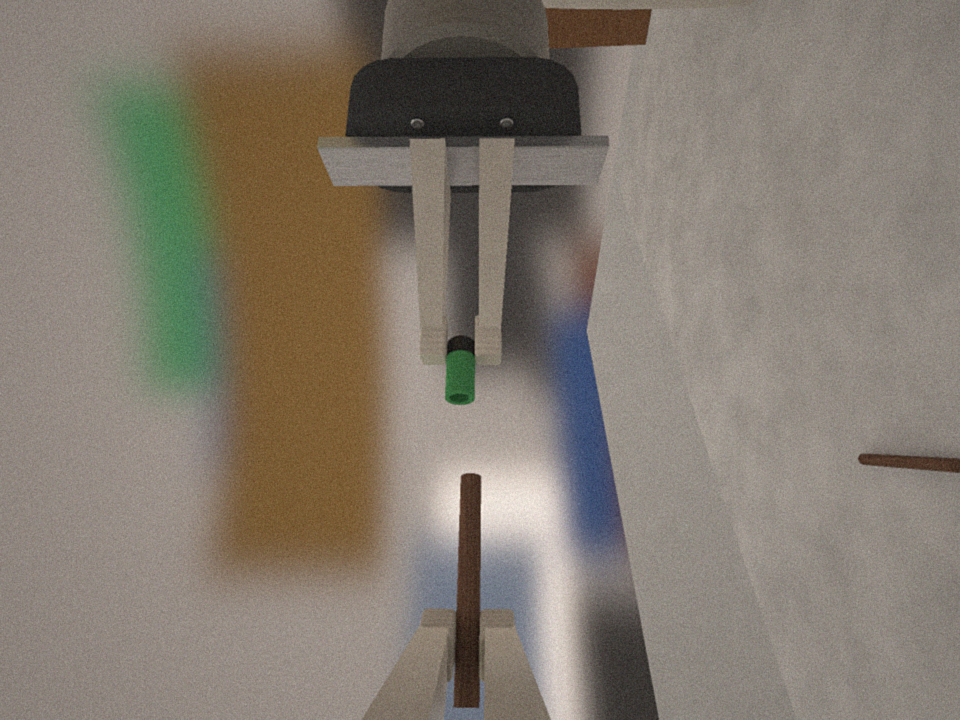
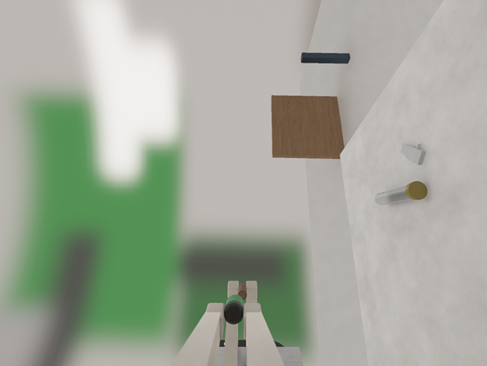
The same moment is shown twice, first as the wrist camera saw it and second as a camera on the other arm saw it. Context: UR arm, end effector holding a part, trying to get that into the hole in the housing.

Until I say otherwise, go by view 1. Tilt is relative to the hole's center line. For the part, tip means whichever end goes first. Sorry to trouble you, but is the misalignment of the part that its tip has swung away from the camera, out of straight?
Yes
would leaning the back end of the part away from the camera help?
yes
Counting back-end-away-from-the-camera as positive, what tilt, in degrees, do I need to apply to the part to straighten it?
3 degrees
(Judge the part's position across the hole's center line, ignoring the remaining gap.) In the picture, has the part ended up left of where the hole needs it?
No
